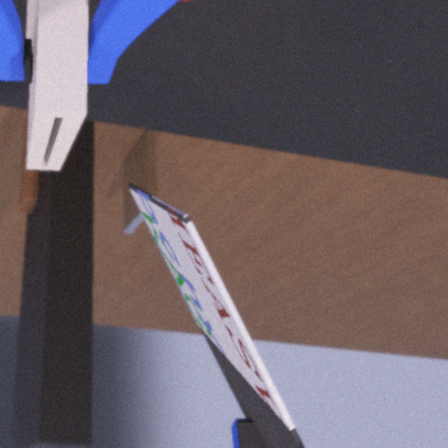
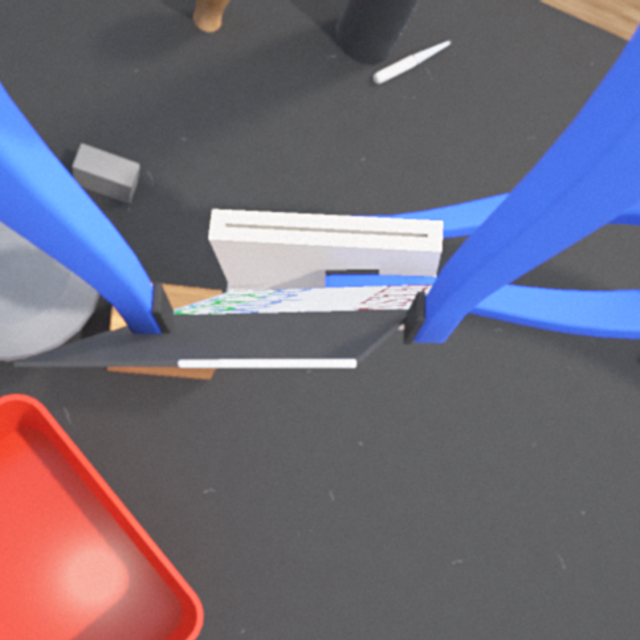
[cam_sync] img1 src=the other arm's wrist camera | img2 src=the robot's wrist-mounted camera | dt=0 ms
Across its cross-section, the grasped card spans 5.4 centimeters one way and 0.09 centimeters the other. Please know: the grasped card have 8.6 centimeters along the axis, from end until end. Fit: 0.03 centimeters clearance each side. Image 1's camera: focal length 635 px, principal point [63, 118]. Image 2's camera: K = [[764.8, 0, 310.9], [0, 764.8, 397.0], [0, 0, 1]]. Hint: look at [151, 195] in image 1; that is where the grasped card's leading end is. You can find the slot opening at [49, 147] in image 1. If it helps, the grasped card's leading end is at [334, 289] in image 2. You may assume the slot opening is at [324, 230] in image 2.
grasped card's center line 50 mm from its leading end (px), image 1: [259, 411]
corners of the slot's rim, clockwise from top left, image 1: [54, 118], [63, 118], [46, 166], [40, 166]
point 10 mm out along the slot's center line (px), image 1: [48, 194]
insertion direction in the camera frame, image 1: [0.03, -0.97, 0.23]
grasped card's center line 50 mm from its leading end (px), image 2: [261, 322]
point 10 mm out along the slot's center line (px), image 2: [322, 212]
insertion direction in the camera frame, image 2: [0.07, 0.24, 0.97]
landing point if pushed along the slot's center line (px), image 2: [335, 304]
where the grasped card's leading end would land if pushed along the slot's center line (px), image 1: [150, 147]
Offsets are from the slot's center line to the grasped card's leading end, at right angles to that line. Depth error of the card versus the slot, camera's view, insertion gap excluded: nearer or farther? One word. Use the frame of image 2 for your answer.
nearer
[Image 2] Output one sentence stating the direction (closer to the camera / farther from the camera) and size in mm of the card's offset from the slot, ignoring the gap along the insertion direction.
The card is 21 mm closer to the camera.
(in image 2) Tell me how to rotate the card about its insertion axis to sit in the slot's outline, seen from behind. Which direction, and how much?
Clockwise, 4 degrees
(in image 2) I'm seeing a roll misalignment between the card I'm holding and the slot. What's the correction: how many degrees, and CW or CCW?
4° CW
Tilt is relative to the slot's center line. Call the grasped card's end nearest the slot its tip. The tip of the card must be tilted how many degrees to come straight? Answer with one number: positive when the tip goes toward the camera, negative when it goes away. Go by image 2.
+28°
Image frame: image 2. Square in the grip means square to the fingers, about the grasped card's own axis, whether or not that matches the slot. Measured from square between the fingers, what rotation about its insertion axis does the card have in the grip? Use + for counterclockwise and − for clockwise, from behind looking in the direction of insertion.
6°
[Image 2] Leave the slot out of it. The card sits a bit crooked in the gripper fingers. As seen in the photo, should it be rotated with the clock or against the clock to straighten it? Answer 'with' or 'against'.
with
